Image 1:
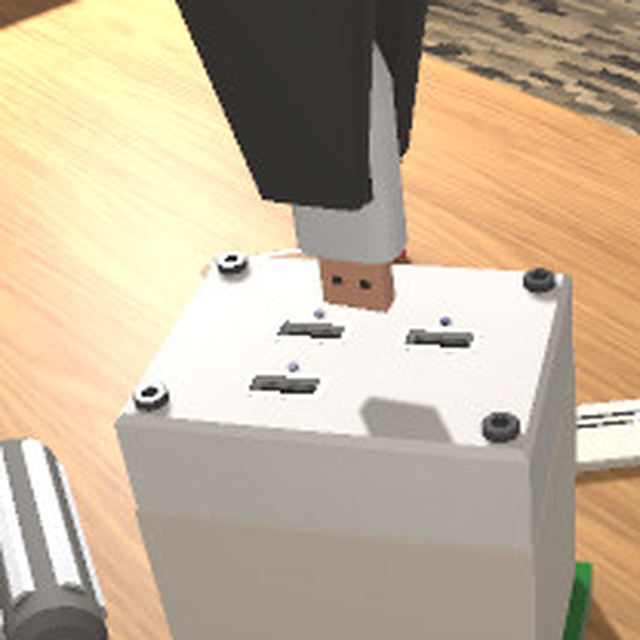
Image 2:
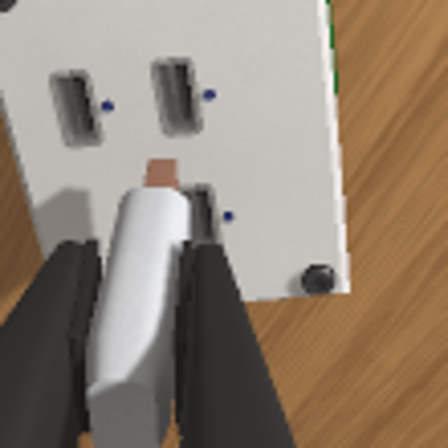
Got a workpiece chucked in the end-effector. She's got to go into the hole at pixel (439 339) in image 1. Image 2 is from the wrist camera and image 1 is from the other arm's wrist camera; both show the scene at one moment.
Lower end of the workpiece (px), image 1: [359, 301]

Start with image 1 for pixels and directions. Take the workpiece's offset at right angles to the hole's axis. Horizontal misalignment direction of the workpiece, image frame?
left

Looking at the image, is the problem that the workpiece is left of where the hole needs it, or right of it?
It's left of it.
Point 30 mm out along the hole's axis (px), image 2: [191, 336]
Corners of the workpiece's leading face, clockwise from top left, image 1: [333, 289], [396, 299], [386, 314], [323, 303]
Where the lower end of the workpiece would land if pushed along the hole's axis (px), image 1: [365, 344]
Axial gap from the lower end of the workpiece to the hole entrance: 9 mm
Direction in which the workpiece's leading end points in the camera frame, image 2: [0.07, -0.61, 0.79]
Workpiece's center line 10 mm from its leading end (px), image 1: [353, 254]
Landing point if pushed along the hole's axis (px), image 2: [167, 158]
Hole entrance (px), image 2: [198, 219]
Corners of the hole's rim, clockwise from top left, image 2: [179, 191], [207, 188], [217, 246], [190, 248]

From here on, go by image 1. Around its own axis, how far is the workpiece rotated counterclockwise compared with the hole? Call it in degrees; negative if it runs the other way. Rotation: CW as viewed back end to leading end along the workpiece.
-8

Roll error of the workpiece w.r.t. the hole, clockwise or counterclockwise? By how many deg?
8 degrees clockwise
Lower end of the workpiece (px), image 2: [164, 189]
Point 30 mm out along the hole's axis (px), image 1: [427, 192]
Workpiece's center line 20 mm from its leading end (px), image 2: [150, 270]

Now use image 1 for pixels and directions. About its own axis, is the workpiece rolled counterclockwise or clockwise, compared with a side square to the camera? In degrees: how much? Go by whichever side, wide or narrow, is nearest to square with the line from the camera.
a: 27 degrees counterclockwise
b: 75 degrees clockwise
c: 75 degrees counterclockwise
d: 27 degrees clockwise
d
